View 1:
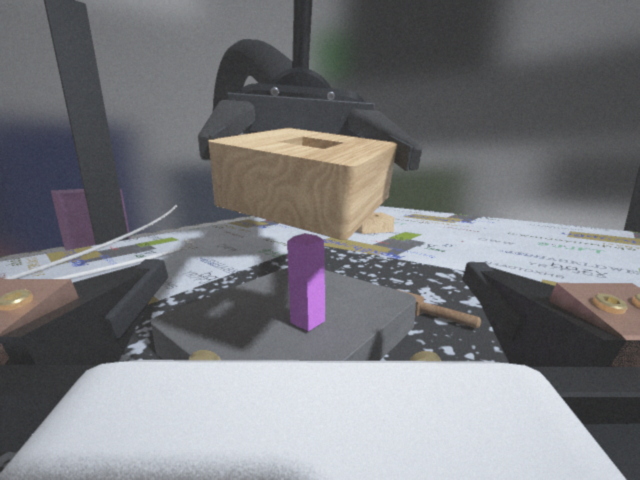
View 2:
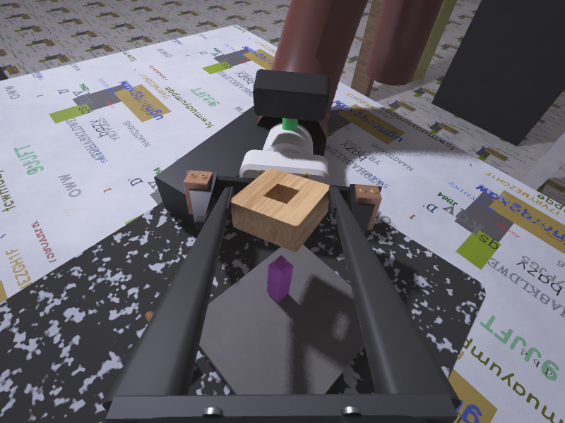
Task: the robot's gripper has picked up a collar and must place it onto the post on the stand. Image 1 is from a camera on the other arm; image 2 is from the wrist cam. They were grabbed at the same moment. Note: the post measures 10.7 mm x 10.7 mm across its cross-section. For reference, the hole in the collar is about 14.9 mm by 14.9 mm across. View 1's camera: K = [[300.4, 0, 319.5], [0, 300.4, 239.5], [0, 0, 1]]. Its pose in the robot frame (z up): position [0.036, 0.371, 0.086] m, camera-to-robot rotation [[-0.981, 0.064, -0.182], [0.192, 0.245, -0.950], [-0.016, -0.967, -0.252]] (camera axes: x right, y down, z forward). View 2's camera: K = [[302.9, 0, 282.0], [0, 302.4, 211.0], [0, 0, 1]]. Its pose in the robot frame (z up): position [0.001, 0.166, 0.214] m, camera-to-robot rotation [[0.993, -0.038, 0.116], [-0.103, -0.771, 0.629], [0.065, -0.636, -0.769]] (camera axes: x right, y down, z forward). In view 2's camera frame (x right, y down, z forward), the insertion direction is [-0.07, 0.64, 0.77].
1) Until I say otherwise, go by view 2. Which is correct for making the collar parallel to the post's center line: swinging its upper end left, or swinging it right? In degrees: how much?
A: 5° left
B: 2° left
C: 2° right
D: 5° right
D

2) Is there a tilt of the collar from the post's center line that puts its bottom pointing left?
no

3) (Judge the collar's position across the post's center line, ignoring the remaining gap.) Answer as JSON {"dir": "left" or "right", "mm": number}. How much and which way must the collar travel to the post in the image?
{"dir": "right", "mm": 3}

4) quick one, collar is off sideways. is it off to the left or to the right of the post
to the left

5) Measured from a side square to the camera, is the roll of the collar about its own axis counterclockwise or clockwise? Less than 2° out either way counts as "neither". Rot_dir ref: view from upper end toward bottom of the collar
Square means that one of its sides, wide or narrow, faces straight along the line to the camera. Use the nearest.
clockwise

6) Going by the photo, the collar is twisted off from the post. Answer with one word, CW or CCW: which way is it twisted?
CCW

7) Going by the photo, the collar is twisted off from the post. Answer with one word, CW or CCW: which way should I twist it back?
CW

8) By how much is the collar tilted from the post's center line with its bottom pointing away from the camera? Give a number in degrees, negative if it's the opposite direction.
-12

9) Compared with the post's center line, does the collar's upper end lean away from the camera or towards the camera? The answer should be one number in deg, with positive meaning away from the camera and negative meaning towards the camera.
+12

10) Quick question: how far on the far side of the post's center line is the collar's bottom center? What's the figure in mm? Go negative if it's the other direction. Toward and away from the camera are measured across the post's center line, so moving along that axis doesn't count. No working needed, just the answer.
+21

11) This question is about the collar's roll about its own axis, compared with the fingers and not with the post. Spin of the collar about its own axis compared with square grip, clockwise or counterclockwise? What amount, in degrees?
31° clockwise
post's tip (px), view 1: (305, 235)
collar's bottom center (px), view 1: (309, 200)
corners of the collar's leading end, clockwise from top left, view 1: (211, 205), (287, 175), (389, 196), (346, 242)
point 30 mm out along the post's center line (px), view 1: (303, 158)
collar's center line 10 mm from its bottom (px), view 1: (310, 169)
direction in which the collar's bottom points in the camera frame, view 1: [-0.07, 0.89, 0.45]
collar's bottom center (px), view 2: (281, 218)
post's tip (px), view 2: (281, 264)
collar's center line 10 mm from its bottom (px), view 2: (281, 204)
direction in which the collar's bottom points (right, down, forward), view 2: [0.00, 0.79, 0.61]
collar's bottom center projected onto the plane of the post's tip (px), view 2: (280, 234)
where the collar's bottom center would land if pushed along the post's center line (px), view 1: (310, 250)

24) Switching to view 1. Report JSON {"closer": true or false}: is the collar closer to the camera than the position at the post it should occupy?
{"closer": true}

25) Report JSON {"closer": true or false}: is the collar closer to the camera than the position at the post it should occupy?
{"closer": true}
